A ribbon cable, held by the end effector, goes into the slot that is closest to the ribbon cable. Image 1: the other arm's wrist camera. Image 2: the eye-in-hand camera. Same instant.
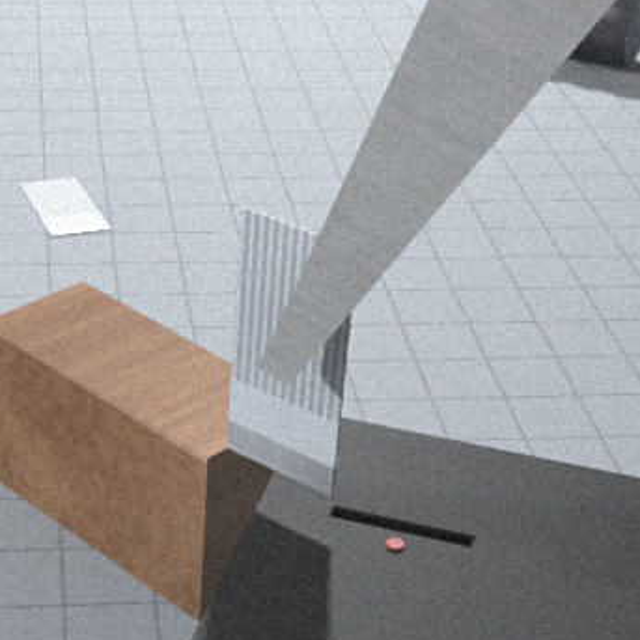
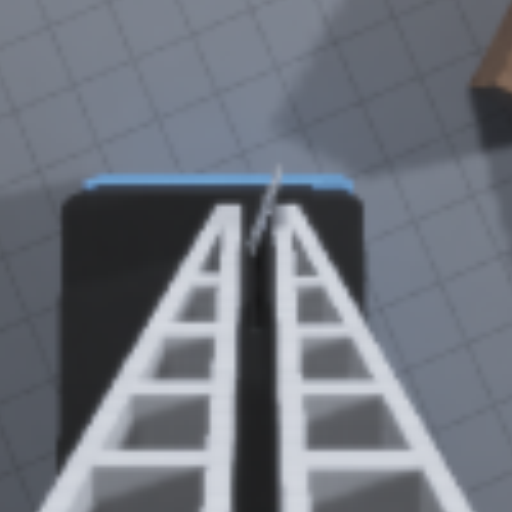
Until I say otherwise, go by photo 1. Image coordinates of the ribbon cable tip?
[279, 470]
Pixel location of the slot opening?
[401, 526]
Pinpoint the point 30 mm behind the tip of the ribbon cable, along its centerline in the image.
[297, 245]
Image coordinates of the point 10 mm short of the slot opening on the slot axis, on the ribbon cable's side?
[411, 456]
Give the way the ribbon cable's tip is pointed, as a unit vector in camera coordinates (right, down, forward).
[-0.03, 0.83, 0.55]
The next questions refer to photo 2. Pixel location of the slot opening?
[257, 286]
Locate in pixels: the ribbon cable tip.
[263, 205]
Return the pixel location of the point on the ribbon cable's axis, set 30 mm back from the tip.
[264, 219]
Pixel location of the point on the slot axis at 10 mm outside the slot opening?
[257, 294]
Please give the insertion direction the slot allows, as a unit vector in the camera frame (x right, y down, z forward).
[0.00, 0.09, 1.00]
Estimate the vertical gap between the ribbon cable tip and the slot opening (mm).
3.4 mm
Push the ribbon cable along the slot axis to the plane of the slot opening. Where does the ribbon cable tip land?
[263, 203]
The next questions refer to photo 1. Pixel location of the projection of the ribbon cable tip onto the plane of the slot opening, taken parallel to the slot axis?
[277, 493]
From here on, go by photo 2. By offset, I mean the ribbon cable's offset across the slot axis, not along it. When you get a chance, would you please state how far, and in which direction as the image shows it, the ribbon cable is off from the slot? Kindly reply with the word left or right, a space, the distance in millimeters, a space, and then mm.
right 1.1 mm
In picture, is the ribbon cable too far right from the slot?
Yes
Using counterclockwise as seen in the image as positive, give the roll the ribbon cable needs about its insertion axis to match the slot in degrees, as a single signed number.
20
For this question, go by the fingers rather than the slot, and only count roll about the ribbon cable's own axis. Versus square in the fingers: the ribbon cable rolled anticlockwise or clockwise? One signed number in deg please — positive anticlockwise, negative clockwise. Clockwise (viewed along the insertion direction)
-20
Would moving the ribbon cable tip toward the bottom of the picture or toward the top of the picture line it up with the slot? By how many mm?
Down, 15.5 mm
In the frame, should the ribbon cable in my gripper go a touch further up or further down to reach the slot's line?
down
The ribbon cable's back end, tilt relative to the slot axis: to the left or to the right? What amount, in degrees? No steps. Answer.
0°
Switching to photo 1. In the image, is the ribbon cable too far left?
Yes
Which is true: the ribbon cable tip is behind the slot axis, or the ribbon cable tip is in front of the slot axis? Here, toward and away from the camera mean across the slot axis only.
Behind
